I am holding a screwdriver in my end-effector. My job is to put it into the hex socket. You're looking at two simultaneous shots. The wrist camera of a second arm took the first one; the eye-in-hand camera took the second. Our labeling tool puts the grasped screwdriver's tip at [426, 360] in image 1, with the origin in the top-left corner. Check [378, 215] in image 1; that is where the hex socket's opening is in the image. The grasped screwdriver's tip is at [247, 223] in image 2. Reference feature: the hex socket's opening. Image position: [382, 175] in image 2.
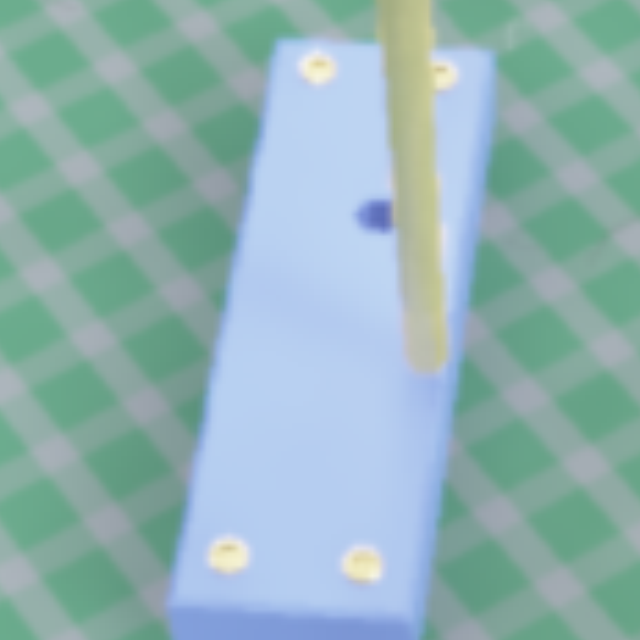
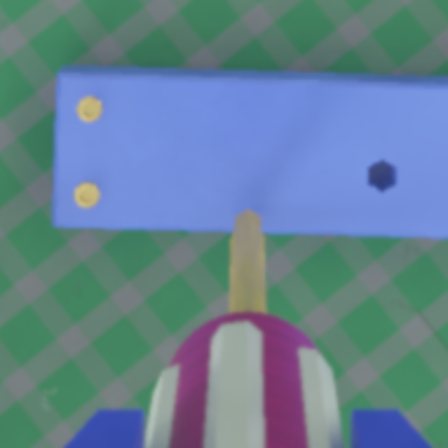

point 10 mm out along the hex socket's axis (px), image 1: [373, 150]
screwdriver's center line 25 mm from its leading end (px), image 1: [415, 194]
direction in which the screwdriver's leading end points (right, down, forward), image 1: [0.04, 0.56, 0.83]
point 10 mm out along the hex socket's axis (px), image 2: [388, 189]
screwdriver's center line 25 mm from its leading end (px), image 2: [247, 265]
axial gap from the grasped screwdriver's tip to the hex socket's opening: 1.8 mm
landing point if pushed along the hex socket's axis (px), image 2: [247, 220]
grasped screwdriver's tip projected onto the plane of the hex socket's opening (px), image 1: [427, 372]
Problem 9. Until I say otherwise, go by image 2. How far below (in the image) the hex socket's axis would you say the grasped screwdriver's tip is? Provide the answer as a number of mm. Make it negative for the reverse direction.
7.2
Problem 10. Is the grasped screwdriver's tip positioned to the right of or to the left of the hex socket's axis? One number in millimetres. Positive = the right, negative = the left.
-21.5
